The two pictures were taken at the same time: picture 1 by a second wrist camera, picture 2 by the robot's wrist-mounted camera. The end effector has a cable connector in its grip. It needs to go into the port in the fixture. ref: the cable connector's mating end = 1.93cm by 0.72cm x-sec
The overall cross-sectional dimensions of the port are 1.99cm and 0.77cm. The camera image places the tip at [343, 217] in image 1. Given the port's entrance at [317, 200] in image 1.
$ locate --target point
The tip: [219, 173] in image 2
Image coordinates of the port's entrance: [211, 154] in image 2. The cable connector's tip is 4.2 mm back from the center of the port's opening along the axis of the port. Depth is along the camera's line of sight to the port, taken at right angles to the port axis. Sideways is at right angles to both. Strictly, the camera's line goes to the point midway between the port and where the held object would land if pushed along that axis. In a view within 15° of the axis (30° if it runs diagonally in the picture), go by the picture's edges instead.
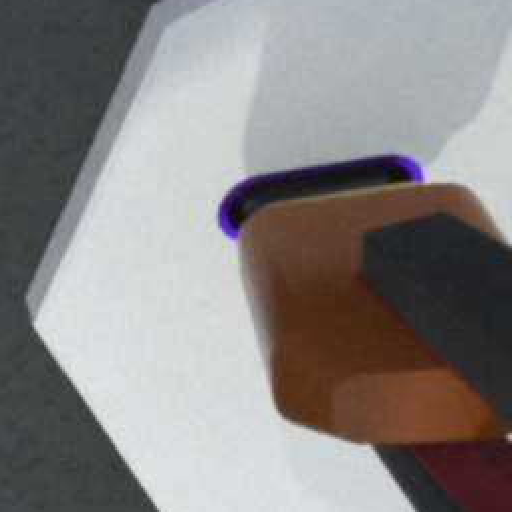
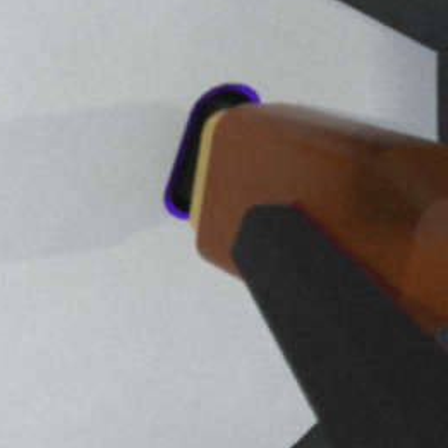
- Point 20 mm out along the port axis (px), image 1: [386, 289]
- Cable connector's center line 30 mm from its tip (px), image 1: [404, 353]
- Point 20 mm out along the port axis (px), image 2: [285, 213]
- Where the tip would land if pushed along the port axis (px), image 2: [205, 162]
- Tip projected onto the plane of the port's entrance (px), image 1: [329, 200]

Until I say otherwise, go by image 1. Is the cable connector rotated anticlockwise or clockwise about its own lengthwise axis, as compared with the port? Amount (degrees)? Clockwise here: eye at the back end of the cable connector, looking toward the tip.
Anticlockwise, 4.2°

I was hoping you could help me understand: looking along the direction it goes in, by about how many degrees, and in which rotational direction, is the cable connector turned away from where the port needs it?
4.2° counterclockwise

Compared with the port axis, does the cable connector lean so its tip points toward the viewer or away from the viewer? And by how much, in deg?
Away, 8.6°

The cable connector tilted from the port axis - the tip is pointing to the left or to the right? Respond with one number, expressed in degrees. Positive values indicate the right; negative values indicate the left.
+5.9

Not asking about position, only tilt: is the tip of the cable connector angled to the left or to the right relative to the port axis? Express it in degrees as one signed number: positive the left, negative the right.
-5.9
